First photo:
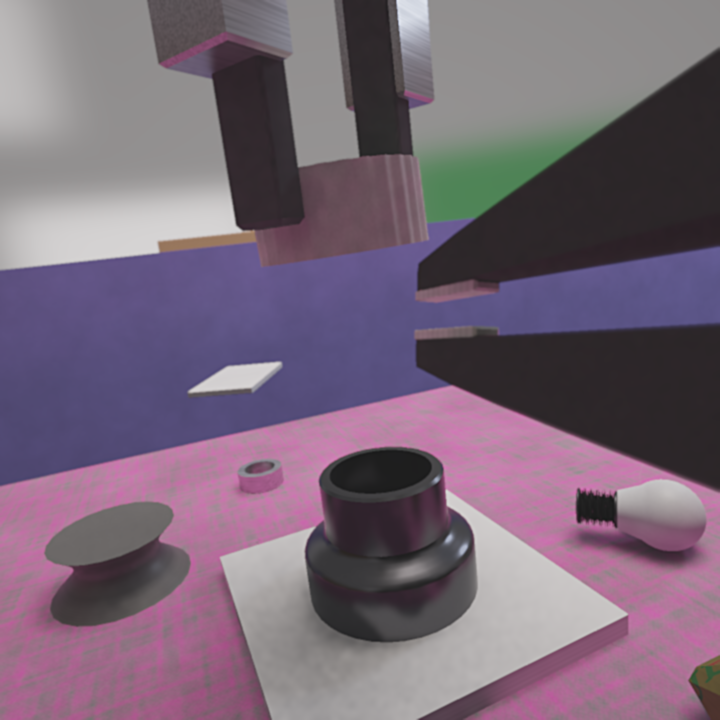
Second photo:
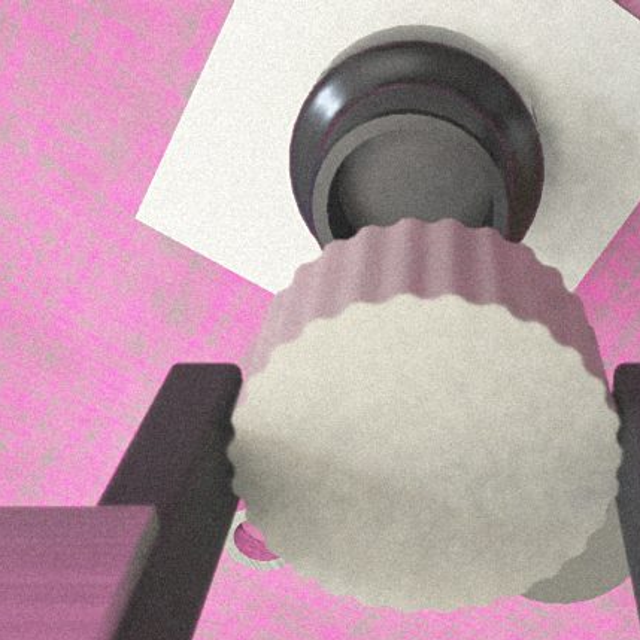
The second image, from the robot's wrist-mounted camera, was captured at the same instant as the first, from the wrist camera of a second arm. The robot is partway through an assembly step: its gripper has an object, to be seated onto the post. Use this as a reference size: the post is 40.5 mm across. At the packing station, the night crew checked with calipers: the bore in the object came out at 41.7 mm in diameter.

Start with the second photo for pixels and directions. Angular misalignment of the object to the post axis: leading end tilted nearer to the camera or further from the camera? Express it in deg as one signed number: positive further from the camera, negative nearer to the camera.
-1.5

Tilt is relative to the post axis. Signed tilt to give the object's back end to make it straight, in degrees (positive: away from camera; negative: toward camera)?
-1.5°

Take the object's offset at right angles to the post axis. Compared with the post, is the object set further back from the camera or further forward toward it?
Further forward

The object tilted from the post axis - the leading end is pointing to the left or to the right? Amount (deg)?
Left, 1.9°

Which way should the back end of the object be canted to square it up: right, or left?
It should be canted left.

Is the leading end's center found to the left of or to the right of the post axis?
Right

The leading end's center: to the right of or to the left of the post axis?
Right
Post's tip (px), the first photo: (380, 469)
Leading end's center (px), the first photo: (344, 253)
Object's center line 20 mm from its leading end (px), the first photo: (333, 180)
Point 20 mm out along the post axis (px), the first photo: (373, 410)
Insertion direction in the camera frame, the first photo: [0.11, 0.97, 0.21]
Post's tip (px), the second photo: (410, 213)
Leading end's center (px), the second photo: (428, 380)
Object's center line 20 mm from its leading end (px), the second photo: (427, 463)
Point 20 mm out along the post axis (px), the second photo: (404, 251)
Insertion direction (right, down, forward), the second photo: [0.00, -0.55, 0.84]
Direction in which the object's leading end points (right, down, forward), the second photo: [-0.03, -0.57, 0.82]
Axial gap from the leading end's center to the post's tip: 69.3 mm
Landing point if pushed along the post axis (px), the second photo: (442, 209)
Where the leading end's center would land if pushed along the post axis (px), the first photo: (371, 478)
